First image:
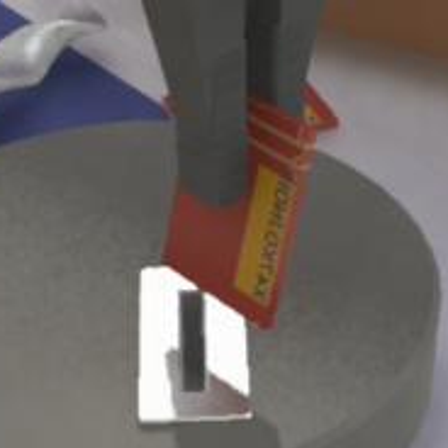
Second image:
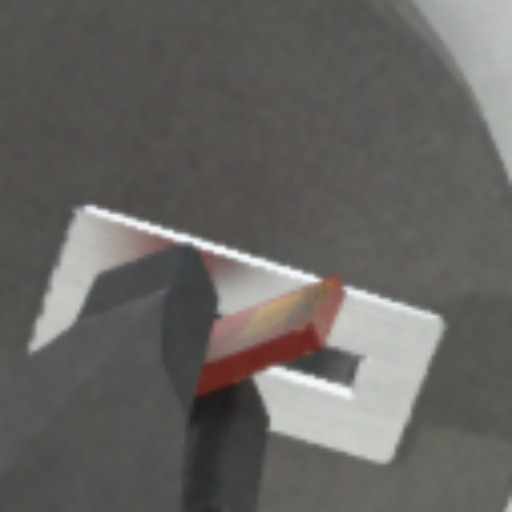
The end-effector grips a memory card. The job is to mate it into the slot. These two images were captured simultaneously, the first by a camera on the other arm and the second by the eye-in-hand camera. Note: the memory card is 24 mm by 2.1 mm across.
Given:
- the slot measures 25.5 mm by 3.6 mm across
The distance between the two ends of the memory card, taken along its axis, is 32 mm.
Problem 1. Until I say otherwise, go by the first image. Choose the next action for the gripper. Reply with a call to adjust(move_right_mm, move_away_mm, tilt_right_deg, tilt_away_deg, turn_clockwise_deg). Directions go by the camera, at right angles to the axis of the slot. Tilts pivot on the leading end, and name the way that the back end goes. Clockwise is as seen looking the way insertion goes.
adjust(-3.8, -2.1, -13, -10, 41)
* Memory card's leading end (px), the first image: (214, 296)
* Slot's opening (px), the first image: (192, 337)
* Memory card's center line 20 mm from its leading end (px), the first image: (239, 176)
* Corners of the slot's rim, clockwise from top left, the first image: (180, 290), (202, 289), (205, 388), (182, 389)
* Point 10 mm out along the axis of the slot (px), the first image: (190, 286)
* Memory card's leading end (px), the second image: (227, 327)
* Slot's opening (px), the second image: (237, 340)
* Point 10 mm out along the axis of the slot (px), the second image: (234, 384)
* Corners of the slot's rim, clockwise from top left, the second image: (122, 287), (362, 361), (350, 391), (111, 318)
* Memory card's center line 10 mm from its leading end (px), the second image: (213, 344)
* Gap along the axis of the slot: 6 mm
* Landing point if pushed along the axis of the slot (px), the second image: (229, 300)
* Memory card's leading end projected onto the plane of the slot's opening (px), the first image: (216, 328)

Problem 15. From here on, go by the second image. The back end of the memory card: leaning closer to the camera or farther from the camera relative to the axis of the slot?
Closer
